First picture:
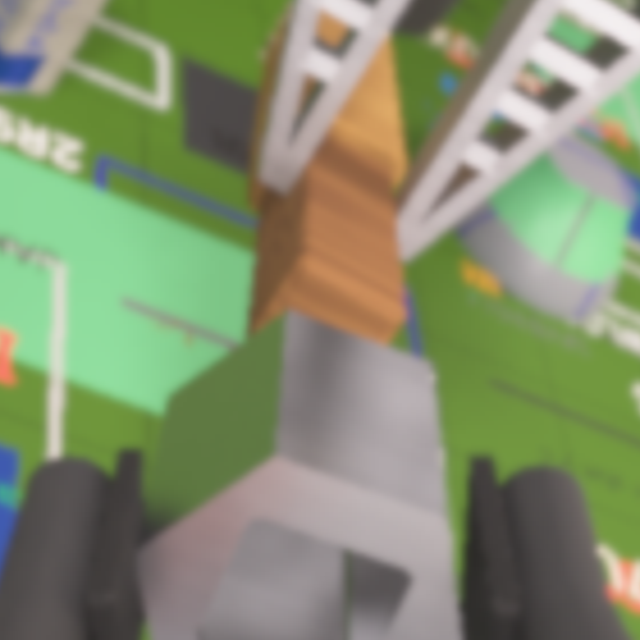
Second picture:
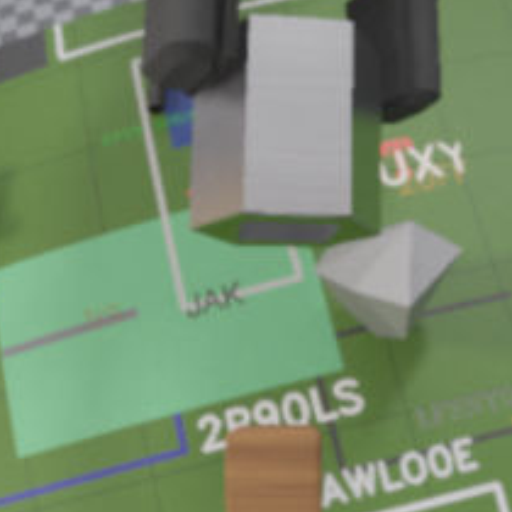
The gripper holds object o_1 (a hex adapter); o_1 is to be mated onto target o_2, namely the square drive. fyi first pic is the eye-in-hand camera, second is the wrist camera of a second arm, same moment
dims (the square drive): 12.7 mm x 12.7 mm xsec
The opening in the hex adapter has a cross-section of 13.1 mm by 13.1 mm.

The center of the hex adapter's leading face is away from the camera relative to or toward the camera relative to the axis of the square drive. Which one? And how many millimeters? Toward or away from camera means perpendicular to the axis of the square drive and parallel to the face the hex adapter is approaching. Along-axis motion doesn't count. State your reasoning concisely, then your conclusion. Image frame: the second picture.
The second picture: leading end at (286, 232), square drive at (275, 426)
The first picture: leading end at (309, 446), square drive at (324, 336)
Let g be the gap along the axis, d the offset away from the second picture's camera, and s the offset to the right in the second picture
s ≈ 1.7 mm
In the second picture it looks 26.8 mm out along the axis: 1.0 g + 0.05 d = 26.8
In the first picture it looks 9.7 mm out along the axis: 0.41 g + 0.81 d - 0.43 s = 9.7
Solving: g = 26.8 mm, d = -0.7 mm
So: 0.7 mm toward
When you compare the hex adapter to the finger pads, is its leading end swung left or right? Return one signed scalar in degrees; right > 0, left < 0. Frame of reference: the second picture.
-1
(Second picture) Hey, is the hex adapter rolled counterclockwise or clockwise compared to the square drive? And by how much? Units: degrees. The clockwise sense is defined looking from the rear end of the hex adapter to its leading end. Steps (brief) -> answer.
Across its leading end, its midline runs from (195, 230) to (375, 236)
Matched to the square drive, that would run from (196, 233) to (377, 233)
So it's rolled about 9° counterclockwise
So: 9° counterclockwise
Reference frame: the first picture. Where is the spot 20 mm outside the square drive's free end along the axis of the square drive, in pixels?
(323, 424)
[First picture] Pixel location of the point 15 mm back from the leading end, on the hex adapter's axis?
(305, 531)
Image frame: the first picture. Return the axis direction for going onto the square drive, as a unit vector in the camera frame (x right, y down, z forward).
[0.06, -0.38, 0.92]
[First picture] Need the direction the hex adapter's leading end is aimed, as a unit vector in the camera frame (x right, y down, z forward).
[0.07, -0.37, 0.93]
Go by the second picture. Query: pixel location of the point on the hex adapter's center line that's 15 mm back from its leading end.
(288, 130)
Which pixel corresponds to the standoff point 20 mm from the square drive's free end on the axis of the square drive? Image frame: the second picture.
(274, 281)
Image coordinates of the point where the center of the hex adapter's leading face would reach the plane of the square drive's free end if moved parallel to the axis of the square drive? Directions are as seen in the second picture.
(287, 426)
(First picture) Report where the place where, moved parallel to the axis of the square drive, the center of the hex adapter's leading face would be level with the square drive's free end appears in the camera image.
(312, 324)
